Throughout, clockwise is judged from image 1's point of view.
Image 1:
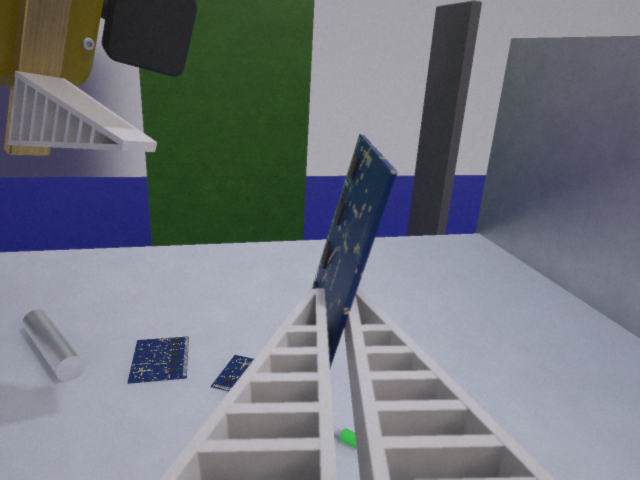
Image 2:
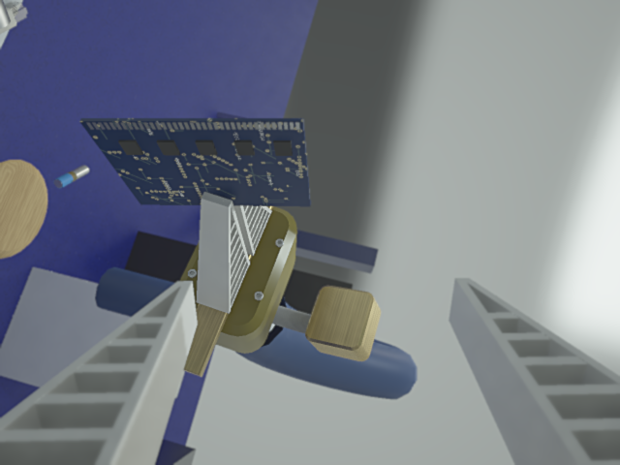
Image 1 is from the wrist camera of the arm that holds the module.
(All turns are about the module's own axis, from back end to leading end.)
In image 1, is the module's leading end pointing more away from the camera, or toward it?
Away

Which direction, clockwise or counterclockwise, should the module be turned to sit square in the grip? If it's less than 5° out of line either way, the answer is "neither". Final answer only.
Counterclockwise

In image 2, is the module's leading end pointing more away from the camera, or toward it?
Toward
